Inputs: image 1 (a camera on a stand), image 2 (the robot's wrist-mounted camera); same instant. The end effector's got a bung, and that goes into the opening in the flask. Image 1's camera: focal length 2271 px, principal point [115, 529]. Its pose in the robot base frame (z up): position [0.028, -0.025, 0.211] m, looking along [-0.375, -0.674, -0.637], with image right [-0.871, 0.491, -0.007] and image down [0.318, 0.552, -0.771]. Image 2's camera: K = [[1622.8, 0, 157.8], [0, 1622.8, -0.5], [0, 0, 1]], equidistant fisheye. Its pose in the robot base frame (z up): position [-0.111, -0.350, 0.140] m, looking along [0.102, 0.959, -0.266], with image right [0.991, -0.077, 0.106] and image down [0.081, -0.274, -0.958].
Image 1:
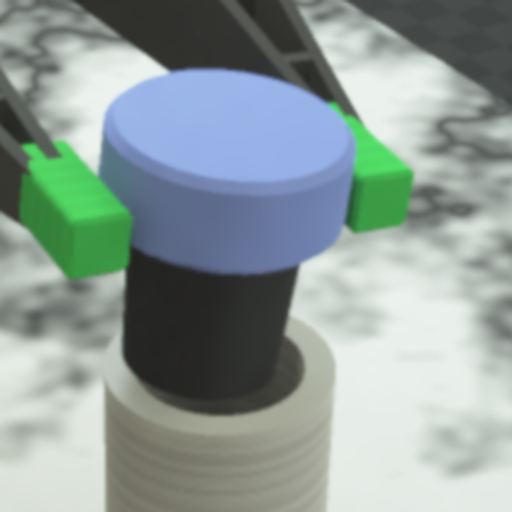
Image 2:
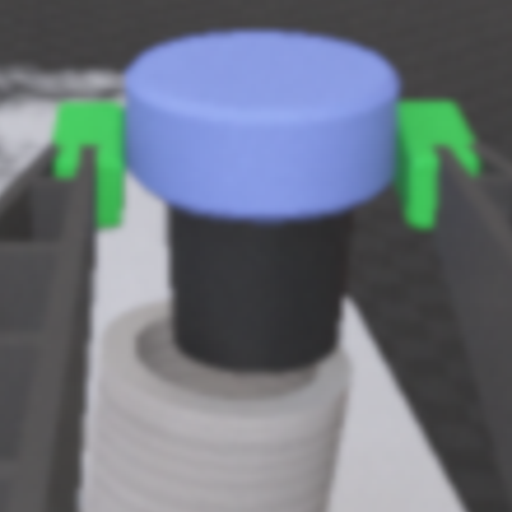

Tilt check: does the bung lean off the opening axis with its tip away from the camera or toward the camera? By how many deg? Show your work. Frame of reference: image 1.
If it were straight, the bung would be seen about 55° from end-on
It's seen about 57° from end-on
Its top leans 57 - 55 = 2° away from the camera, so its tip points toward the camera
So: toward, 2°

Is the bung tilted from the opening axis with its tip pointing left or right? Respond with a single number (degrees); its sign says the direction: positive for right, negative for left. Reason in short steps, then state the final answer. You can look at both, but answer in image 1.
Tip at [199, 356]
20 mm back along its center line: [220, 198]
If it were straight, that would be at [202, 201]
The difference has a component of 18.4 px right
At about 9.42 px/mm, that's 18.4 / 9.42 = 2.0 mm
Its top leans asin(2.0 / 20) = 6° that way, so its tip points left
So: -6

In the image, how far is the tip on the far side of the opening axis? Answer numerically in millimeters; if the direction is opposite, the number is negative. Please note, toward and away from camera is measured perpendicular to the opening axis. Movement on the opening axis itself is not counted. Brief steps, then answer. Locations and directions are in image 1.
Image 1: tip at [199, 356], opening at [219, 364]
Image 2: tip at [256, 335], opening at [227, 353]
Let g be the gap along the axis, d the offset away from image 1's camera, and s the offset to the right in image 1
s ≈ -2.3 mm
In image 1 it looks 0.9 mm out along the axis: 0.82 g + 0.58 d = 0.9
In image 2 it looks 2.3 mm out along the axis: 0.89 g - 0.43 d + 0.17 s = 2.3
Solving: g = 2.2 mm, d = -1.6 mm
So: -1.6

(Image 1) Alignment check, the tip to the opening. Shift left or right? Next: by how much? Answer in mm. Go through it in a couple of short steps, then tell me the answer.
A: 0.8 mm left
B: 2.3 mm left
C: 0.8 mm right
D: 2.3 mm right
Tip at [199, 356], opening at [219, 364]
Gap along the axis ≈ 2.2 mm
Pushed straight in, it lands at [199, 372]
Its miss has a component of 20.5 px left
Scale that way ≈ 8.89 px/mm
Offset = 20.5 / 8.89 = 2.3 mm
So: D
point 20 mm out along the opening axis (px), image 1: [223, 212]
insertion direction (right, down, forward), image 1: [0.01, 0.77, 0.64]
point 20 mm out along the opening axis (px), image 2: [251, 175]
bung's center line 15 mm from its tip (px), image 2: [259, 201]
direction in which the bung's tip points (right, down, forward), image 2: [0.00, 0.97, 0.26]
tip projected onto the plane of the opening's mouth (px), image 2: [253, 354]

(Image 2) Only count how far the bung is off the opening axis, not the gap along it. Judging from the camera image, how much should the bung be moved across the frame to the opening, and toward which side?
2.7 mm toward the left

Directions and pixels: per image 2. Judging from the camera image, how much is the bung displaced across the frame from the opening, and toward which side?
2.7 mm toward the right

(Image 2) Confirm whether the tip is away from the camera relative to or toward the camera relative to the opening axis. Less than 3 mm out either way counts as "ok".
ok
